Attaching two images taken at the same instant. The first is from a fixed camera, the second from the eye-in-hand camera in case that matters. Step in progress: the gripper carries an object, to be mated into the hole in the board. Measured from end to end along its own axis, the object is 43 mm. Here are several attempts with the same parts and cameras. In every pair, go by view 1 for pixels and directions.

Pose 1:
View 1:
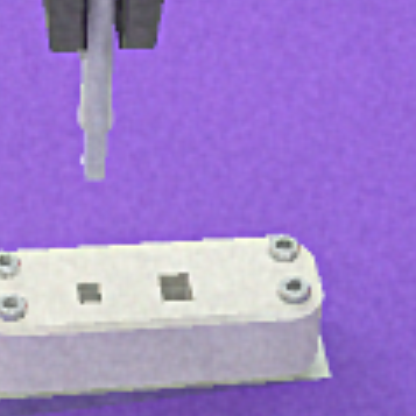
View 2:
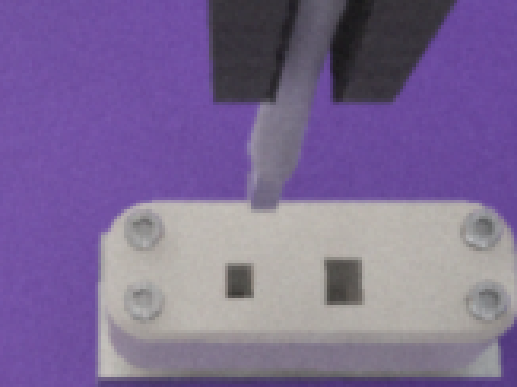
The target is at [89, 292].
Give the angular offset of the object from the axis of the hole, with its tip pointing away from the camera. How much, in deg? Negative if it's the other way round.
0
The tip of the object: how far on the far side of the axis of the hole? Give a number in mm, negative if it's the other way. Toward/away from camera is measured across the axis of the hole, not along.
0.0
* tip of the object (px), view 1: [93, 171]
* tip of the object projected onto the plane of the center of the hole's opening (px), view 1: [89, 292]
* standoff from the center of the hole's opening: 27.0 mm

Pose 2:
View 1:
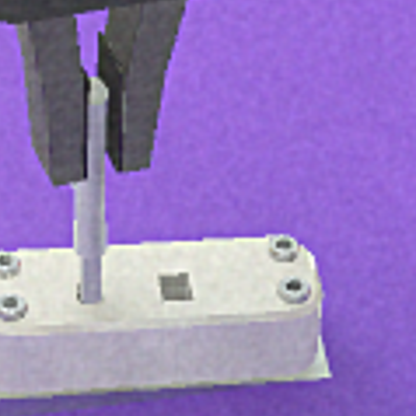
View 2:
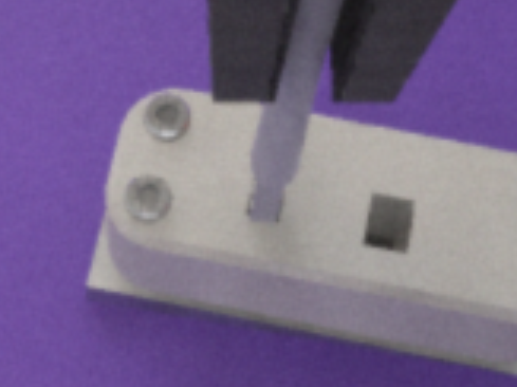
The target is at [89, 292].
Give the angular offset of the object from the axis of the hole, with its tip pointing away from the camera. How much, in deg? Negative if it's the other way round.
-3
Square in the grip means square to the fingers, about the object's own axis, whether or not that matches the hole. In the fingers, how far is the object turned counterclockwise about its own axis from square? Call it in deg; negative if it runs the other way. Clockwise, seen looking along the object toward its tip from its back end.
-8
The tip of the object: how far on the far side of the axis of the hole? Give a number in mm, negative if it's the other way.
-1.3
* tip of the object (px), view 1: [89, 296]
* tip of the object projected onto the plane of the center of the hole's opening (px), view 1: [89, 297]
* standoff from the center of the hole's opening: 0.3 mm

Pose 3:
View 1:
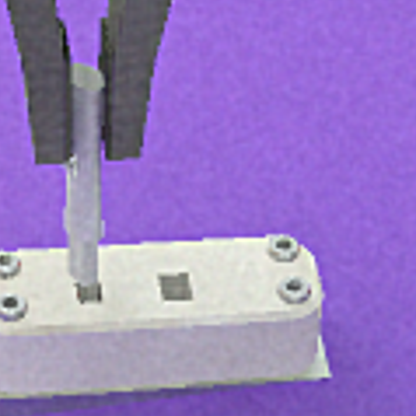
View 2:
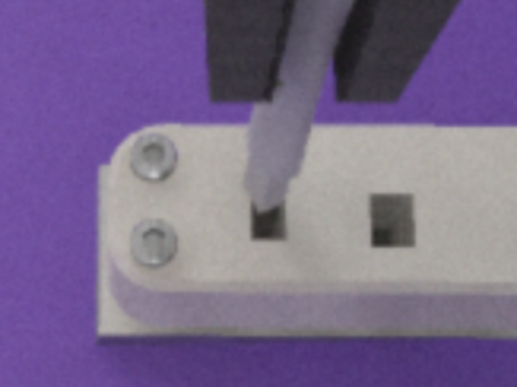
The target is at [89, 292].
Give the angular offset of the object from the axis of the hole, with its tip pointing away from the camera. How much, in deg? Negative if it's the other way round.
-2
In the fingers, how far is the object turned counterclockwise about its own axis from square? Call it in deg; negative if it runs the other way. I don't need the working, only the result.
27
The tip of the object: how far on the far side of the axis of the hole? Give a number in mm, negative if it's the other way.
2.8
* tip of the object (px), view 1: [83, 278]
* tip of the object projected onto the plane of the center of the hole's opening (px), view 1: [82, 281]
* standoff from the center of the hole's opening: 0.6 mm

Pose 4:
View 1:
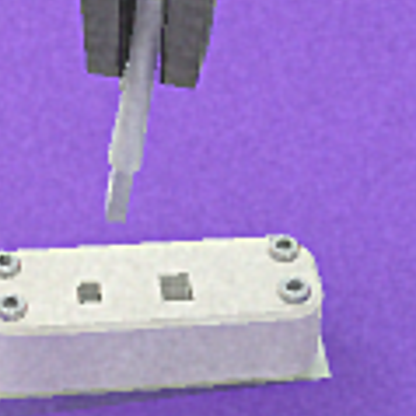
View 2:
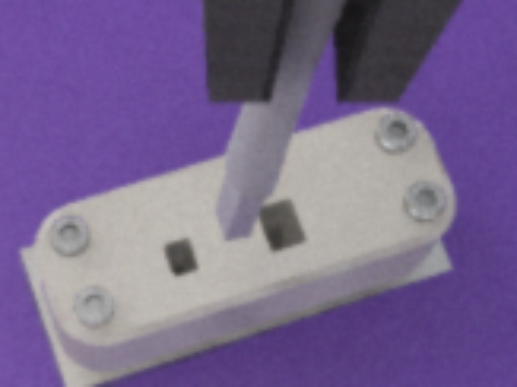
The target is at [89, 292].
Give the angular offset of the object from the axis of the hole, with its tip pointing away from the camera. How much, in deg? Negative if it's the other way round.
-9
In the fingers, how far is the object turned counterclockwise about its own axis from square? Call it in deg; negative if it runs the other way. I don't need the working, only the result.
15
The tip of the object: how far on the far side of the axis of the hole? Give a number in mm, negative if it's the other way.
-5.6
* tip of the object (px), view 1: [114, 215]
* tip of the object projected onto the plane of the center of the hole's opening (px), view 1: [110, 314]
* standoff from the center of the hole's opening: 22.3 mm

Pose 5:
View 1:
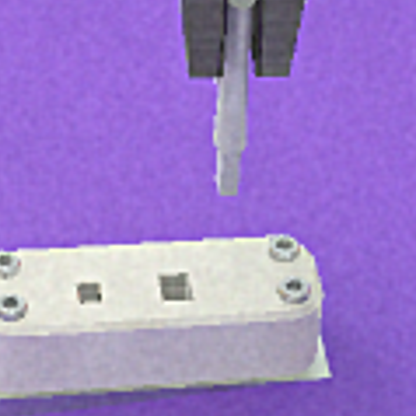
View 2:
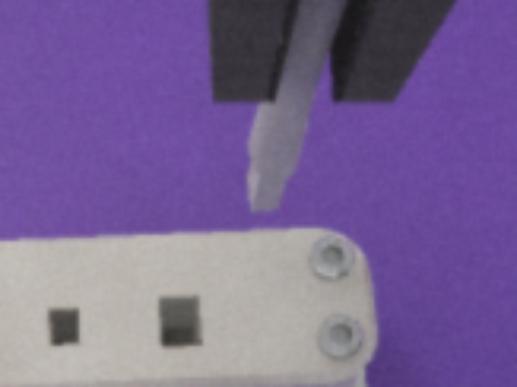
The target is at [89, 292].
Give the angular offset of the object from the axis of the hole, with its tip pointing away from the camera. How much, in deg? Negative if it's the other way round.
2
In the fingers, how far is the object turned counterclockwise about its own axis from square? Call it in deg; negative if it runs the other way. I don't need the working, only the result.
3
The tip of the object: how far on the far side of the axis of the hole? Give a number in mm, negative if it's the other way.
14.6
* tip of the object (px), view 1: [226, 187]
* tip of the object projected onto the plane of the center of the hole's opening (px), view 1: [222, 244]
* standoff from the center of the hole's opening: 13.1 mm
